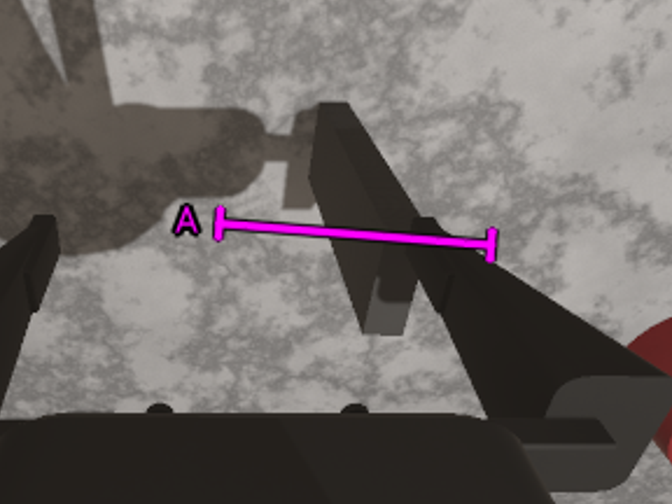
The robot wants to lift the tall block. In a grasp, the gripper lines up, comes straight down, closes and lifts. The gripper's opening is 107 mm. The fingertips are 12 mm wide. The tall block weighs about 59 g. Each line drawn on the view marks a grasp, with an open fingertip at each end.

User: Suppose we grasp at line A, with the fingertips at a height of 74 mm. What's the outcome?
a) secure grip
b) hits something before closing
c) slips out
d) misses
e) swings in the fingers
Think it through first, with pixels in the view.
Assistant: Open fingertips: (219, 223) and (491, 245)
Way in: clear.
The fingers overlap it by 32 mm from their tips.
Width at the pads: 14 mm
Once gripped, the pads press on it head-on.
Weight: about 59 g
Center of mass: (353, 198), 3 mm horizontally from the middle of where it's gripped
The pads can hold that.
Answer: a
